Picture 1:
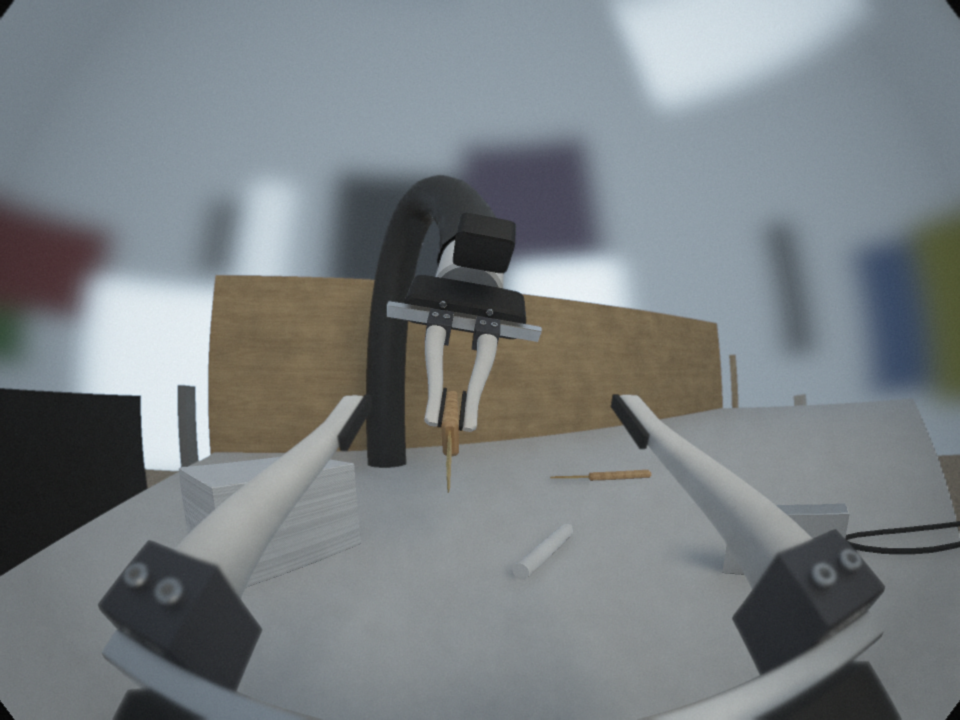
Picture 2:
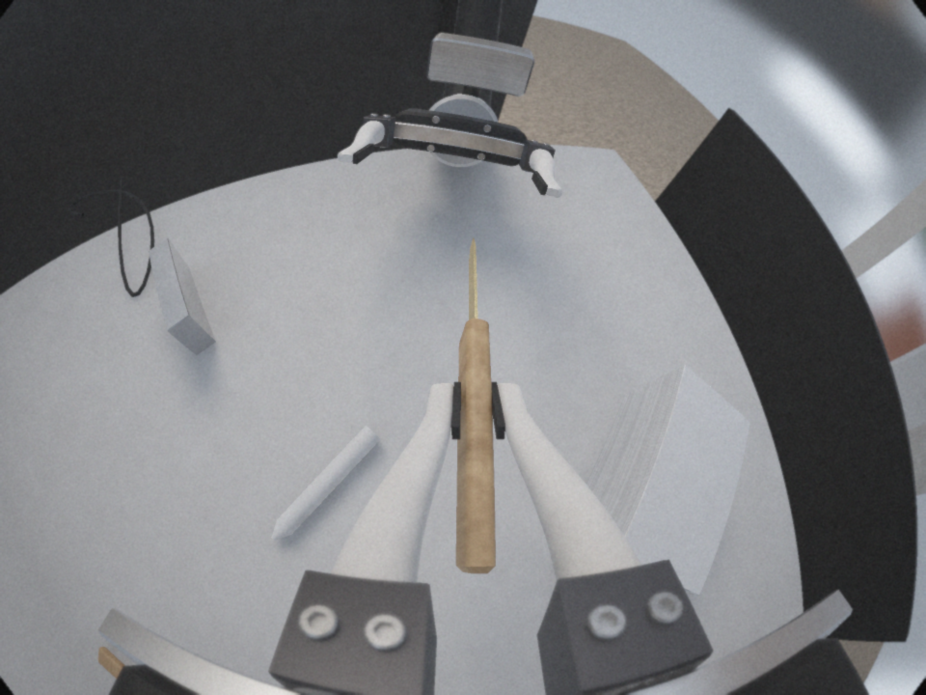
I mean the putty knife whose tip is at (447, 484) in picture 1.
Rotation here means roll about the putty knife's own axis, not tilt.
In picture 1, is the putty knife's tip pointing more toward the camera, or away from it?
toward
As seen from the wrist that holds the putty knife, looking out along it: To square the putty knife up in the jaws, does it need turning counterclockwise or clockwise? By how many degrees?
counterclockwise, 11°
